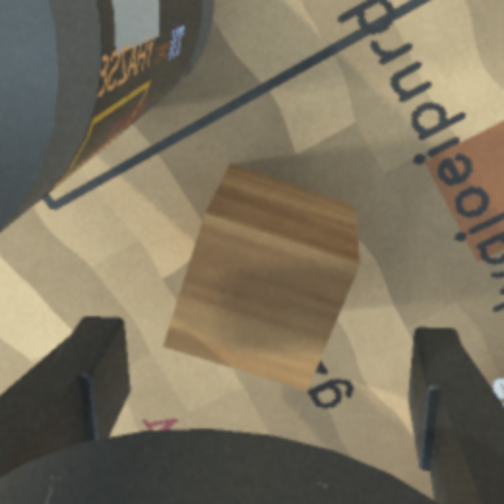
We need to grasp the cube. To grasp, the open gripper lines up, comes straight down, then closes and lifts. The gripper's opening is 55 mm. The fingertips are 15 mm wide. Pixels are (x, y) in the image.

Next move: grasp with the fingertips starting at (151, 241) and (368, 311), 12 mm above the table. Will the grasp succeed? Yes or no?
Yes
